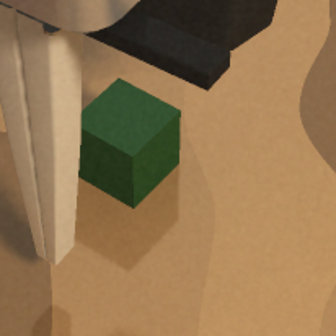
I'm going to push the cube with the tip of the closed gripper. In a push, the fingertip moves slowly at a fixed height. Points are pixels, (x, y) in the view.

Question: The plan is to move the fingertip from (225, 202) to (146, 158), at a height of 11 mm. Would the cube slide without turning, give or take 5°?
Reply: Yes

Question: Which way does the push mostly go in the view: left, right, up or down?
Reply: left
